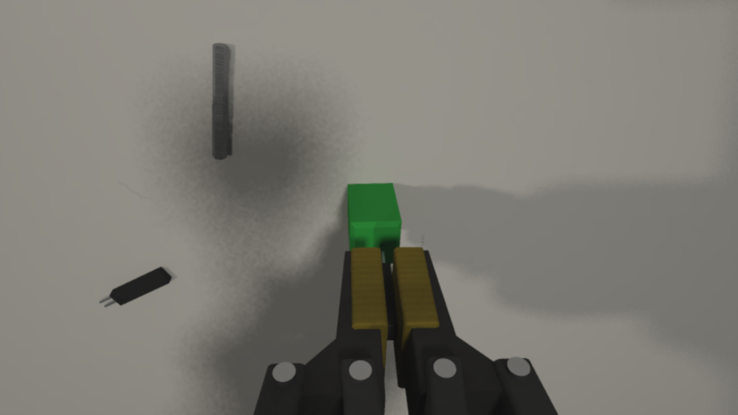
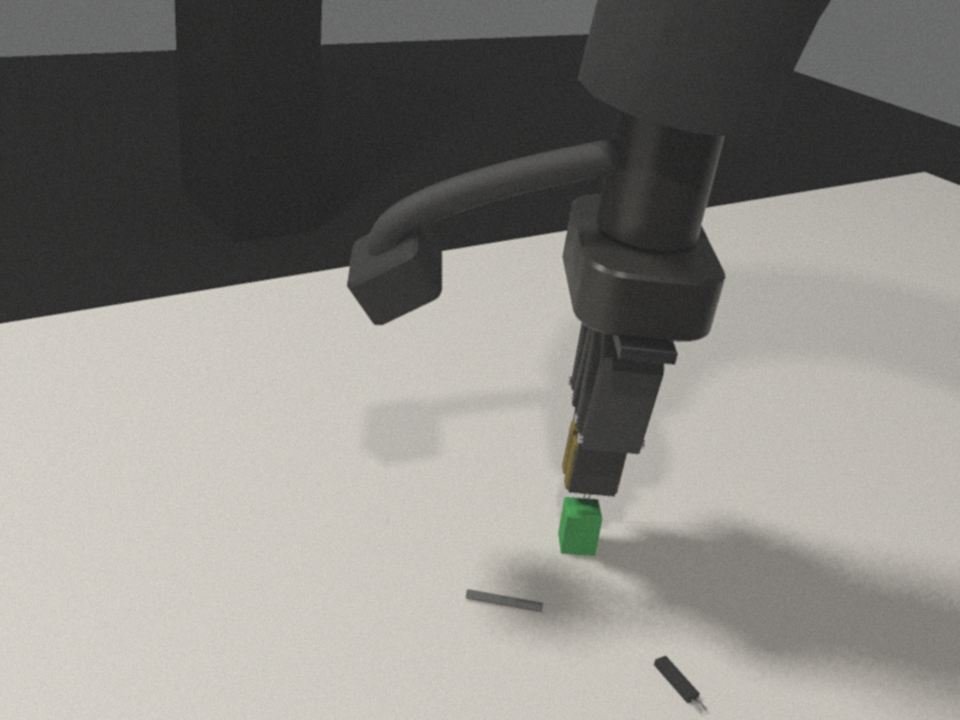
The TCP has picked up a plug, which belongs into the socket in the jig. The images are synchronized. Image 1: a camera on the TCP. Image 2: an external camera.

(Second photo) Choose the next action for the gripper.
It's lined up and straight, so push it straight in.
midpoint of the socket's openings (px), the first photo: (381, 248)
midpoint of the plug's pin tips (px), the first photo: (382, 255)
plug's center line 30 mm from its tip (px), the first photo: (390, 332)
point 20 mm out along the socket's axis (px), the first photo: (388, 293)
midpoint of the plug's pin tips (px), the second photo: (586, 498)
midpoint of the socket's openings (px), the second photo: (585, 503)
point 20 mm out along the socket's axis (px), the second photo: (591, 470)
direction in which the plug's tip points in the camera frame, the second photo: [-0.12, 0.85, 0.51]
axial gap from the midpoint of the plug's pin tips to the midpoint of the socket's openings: 3.1 mm
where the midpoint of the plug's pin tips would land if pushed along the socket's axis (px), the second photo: (585, 503)
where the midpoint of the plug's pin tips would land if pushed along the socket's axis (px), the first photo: (381, 248)
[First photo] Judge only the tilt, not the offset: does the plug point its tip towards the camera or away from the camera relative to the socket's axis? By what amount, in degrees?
towards, 1.0°
